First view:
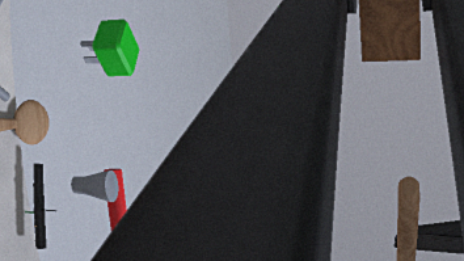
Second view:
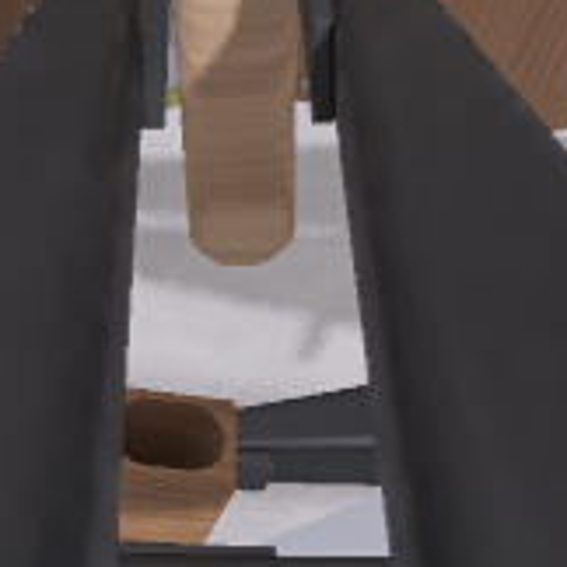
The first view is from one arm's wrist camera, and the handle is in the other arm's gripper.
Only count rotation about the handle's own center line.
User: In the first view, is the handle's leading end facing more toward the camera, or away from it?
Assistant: Toward

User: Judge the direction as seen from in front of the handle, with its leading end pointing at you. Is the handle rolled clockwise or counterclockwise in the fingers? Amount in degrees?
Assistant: 2° clockwise

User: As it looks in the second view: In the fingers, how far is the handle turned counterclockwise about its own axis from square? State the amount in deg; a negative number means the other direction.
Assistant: 2

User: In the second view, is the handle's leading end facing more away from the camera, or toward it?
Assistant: Away
